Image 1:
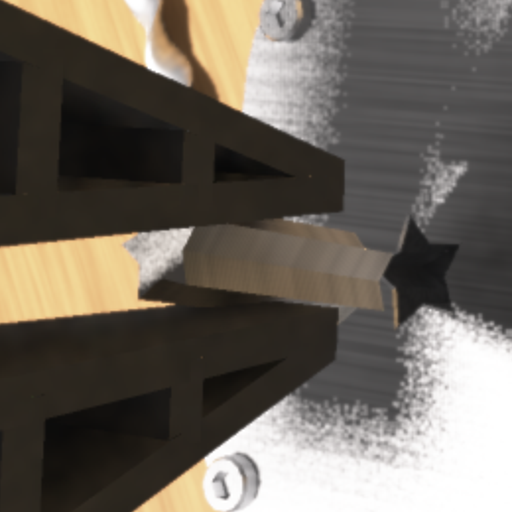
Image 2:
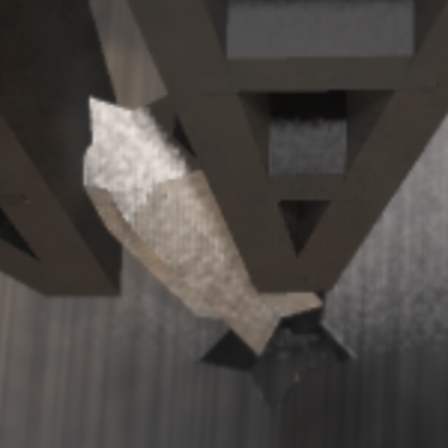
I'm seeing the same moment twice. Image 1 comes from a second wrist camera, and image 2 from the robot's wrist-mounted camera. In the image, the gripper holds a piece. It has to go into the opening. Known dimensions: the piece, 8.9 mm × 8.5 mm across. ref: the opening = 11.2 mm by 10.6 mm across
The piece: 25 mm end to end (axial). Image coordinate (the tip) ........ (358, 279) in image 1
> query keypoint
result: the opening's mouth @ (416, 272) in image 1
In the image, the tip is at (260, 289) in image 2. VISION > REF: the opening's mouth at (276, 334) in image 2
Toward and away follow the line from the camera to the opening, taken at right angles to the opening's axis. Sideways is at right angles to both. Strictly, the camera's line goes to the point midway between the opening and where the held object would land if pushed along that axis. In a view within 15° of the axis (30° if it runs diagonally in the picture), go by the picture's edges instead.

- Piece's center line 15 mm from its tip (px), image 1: (246, 261)
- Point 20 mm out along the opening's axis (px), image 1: (282, 276)
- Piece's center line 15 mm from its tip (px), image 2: (188, 212)
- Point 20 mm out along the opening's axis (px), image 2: (221, 224)
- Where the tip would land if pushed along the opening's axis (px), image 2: (282, 336)
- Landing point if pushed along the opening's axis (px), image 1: (415, 277)
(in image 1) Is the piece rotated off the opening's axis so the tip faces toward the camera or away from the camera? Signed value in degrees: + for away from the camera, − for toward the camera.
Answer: -2
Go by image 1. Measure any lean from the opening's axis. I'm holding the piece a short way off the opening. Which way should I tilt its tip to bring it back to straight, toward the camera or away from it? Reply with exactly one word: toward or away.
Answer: away
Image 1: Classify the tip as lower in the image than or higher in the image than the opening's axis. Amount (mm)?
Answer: 0 mm
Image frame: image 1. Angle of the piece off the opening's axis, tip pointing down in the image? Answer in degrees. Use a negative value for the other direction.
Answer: 7
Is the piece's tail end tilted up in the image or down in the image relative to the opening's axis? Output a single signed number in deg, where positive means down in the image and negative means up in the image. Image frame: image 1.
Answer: -7
